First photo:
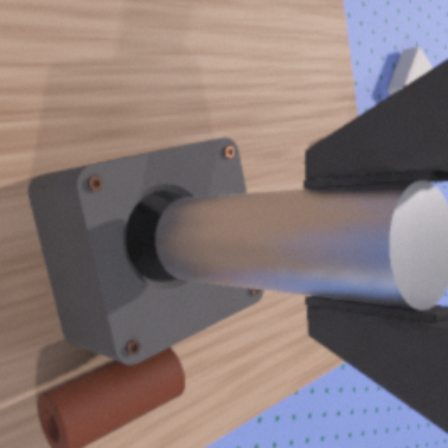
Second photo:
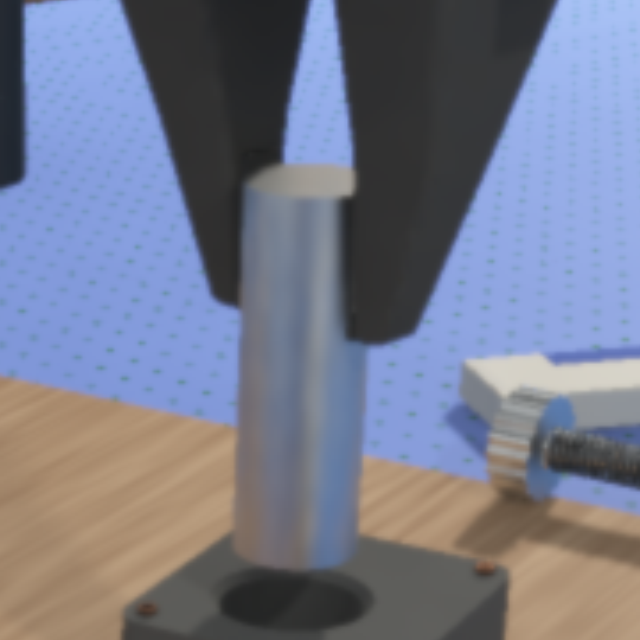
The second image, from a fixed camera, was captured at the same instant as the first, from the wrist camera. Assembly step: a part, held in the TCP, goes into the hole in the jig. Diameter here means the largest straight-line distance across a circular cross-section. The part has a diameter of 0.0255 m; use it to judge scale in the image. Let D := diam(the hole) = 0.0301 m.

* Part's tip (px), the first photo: (190, 238)
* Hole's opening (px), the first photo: (168, 236)
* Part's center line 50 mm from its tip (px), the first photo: (320, 242)
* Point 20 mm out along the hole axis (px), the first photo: (208, 237)
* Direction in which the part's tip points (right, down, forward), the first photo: [-0.64, 0.03, 0.76]
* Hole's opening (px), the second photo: (291, 597)
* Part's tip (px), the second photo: (294, 545)
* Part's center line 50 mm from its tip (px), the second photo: (305, 310)
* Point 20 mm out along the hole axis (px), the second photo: (295, 507)
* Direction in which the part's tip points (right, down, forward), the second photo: [0.03, 0.89, 0.45]
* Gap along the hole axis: 12 mm
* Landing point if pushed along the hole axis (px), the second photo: (292, 598)
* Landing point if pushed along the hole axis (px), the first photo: (167, 238)
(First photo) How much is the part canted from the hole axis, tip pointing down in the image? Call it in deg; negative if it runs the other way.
0
